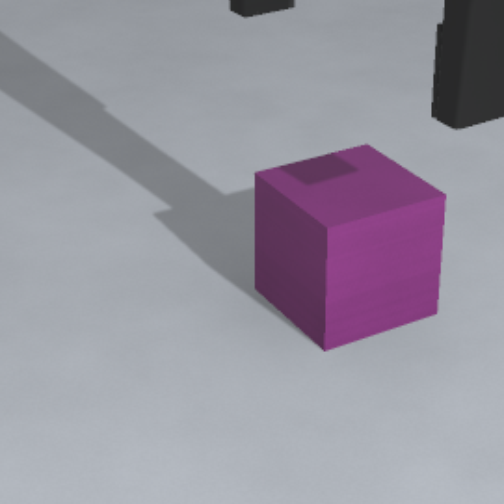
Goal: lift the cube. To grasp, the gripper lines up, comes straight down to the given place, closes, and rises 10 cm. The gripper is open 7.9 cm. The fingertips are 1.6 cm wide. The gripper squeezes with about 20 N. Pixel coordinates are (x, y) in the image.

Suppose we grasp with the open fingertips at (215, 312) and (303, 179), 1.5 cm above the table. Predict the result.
It slips out as the fingers close.
